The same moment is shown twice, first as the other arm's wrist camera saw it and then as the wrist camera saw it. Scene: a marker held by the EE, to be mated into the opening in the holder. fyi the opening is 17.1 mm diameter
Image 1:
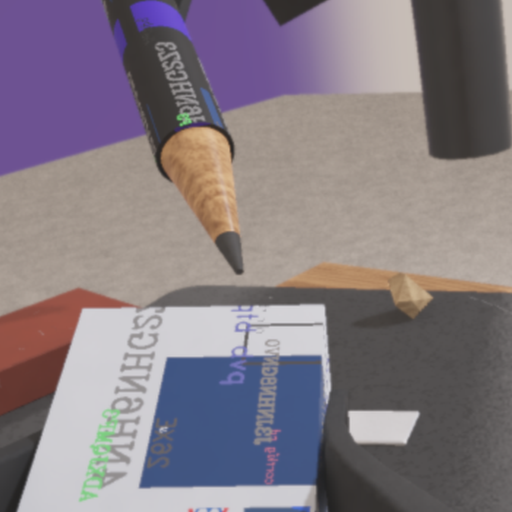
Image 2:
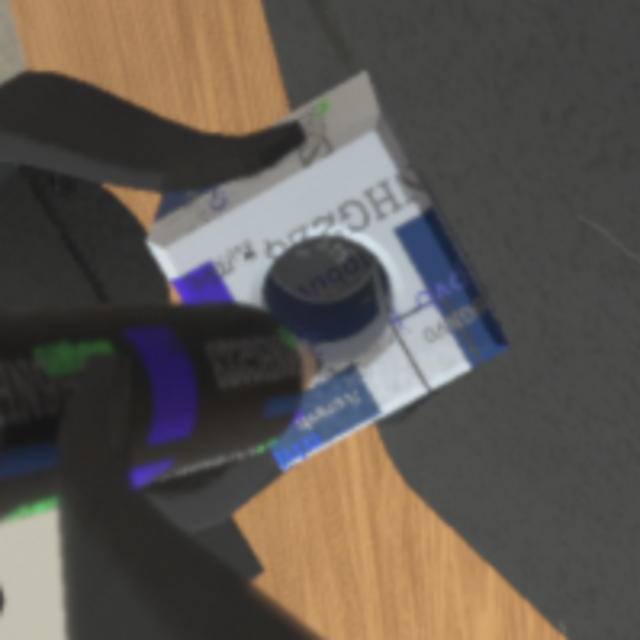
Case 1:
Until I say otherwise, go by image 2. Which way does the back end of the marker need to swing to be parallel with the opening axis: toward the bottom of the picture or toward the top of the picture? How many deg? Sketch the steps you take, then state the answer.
Leading end at (316,365)
50 mm back along its center line: (168,388)
If it were straight, that would be at (326,518)
The difference has a component of 117.9 px toward the top of the picture
At about 10.47 px/mm, that's 117.9 / 10.47 = 11.3 mm
Its back end leans asin(11.3 / 50) = 13° that way, so its leading end points toward the bottom of the picture
So: 13° down
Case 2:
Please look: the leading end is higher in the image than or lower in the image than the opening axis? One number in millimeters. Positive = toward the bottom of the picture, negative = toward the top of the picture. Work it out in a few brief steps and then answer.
Leading end at (316,365), opening at (327,302)
Gap along the axis ≈ 22.2 mm
Pushed straight in, it lands at (313,317)
Its miss has a component of 14.5 px toward the bottom of the picture
Scale that way ≈ 7.66 px/mm
Offset = 14.5 / 7.66 = 1.9 mm
So: 1.9
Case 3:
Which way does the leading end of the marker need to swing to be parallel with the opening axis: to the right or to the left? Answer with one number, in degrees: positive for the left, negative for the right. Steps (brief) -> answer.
Leading end at (316,365)
50 mm back along its center line: (168,388)
If it were straight, that would be at (326,518)
The difference has a component of 158.6 px to the left
At about 10.97 px/mm, that's 158.6 / 10.97 = 14.5 mm
Its back end leans asin(14.5 / 50) = 17° that way, so its leading end points to the right
So: 17
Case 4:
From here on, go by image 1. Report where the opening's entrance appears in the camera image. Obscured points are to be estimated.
(223,374)
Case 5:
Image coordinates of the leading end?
(239,272)
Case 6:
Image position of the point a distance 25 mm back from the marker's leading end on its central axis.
(204,179)
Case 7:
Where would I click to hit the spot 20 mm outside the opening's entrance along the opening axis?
(235,290)
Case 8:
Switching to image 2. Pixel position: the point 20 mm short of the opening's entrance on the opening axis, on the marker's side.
(331,344)
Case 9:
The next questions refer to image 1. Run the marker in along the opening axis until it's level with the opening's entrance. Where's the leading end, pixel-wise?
(226,363)
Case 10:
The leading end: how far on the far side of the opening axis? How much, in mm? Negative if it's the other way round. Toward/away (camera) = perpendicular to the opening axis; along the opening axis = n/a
-2.6
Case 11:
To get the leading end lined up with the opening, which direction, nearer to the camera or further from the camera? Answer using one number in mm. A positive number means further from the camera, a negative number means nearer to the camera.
2.6
